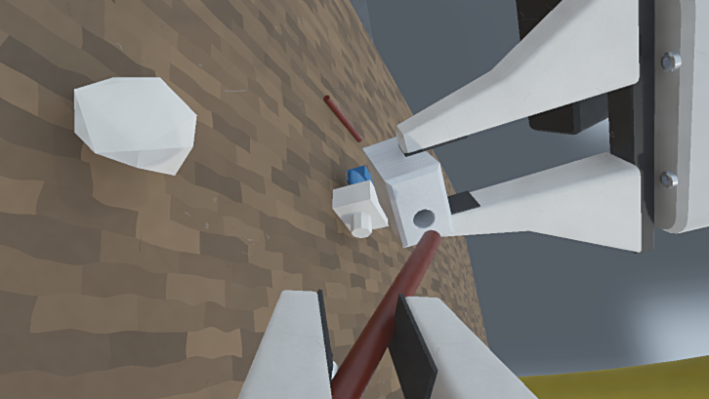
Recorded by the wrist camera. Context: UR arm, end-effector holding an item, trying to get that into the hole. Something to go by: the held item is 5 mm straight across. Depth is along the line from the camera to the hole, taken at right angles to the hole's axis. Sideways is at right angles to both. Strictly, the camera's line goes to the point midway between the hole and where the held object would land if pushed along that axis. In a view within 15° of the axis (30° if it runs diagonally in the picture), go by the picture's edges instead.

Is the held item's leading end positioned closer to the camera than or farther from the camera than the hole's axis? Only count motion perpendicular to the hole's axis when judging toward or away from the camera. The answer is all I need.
closer
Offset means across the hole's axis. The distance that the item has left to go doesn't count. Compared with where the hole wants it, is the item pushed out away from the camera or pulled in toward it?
Pulled in
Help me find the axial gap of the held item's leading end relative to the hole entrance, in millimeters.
12.8
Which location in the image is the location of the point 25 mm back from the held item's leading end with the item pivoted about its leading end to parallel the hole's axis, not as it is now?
(470, 292)
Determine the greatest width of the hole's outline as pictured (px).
22
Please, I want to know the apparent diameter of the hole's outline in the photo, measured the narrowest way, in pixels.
18
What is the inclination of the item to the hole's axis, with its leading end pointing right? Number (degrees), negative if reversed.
21
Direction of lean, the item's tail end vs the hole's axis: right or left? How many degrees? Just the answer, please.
21° left
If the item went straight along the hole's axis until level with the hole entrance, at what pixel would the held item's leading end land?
(417, 218)
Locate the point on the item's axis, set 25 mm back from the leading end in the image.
(408, 279)
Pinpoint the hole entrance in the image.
(423, 219)
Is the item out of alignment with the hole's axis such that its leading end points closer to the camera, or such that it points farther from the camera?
farther
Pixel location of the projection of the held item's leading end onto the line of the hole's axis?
(438, 239)
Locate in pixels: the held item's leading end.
(431, 238)
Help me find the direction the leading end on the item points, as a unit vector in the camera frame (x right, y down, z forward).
[0.51, -0.33, 0.79]
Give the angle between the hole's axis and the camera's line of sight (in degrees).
30
